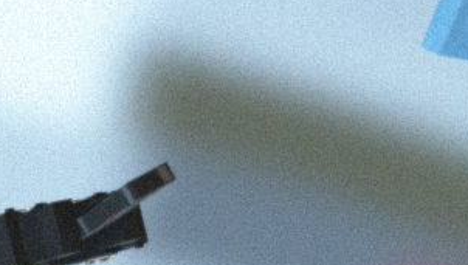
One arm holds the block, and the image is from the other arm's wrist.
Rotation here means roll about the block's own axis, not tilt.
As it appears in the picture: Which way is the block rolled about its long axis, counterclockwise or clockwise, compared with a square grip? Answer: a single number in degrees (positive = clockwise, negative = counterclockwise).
-16
